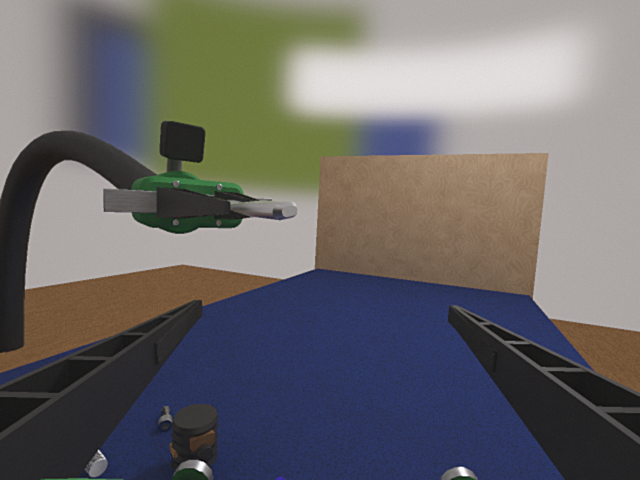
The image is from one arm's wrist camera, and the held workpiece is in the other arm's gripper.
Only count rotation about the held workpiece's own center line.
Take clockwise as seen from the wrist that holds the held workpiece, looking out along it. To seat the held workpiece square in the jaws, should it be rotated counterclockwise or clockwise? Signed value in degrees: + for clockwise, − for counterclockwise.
-11
